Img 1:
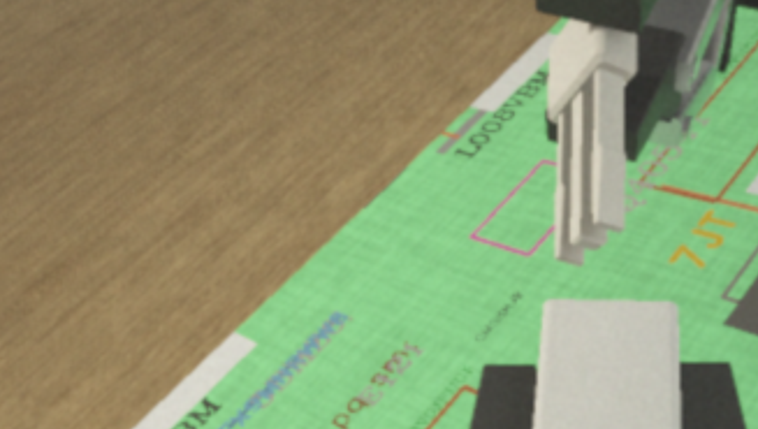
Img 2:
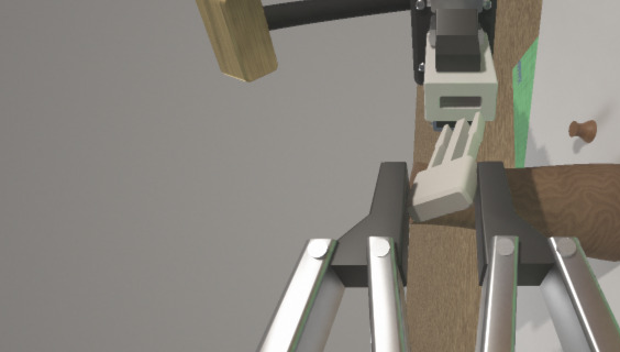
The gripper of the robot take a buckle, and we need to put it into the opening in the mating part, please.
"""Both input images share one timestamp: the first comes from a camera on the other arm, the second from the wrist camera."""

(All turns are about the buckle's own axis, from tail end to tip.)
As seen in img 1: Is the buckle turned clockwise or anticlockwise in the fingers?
Clockwise

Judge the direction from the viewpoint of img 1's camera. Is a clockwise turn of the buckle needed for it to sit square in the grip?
No

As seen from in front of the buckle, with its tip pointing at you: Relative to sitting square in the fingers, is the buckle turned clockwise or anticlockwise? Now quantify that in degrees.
Clockwise, 30°

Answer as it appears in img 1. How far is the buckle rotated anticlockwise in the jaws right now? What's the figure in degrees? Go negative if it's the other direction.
-30
